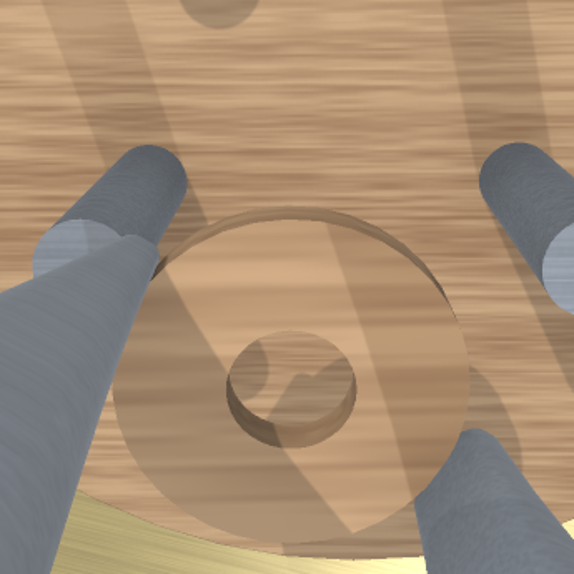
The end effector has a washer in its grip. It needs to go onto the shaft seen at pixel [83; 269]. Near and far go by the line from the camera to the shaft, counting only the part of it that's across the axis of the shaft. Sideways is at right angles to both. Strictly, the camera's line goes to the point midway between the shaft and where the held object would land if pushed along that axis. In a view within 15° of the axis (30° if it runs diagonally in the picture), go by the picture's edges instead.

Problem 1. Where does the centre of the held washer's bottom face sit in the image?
(291, 369)
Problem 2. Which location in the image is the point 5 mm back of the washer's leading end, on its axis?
(291, 385)
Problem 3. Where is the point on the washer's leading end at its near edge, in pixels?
(354, 216)
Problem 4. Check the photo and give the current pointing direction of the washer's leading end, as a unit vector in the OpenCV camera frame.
[-0.01, -0.33, 0.95]
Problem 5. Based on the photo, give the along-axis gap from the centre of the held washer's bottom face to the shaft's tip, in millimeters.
8 mm
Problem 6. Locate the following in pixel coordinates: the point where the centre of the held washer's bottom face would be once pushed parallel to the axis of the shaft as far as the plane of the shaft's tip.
(292, 348)
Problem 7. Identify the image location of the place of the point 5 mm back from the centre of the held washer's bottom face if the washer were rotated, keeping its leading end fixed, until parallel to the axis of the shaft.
(290, 384)
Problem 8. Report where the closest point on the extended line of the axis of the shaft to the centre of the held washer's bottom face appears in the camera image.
(70, 287)
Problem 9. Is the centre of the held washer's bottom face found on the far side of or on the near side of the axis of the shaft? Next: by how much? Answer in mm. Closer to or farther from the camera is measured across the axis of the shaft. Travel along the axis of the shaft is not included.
0 mm
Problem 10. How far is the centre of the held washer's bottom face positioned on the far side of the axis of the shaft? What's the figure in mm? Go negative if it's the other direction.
0
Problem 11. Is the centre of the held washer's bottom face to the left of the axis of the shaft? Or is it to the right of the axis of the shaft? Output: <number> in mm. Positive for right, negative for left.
33
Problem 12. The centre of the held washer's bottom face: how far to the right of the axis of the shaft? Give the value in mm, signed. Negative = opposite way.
33
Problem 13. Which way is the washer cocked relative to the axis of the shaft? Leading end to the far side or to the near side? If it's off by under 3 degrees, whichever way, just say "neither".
neither
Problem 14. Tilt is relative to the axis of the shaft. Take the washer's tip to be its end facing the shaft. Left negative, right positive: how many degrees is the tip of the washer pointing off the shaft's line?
-2°
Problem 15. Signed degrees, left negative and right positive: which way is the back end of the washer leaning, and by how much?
+2°
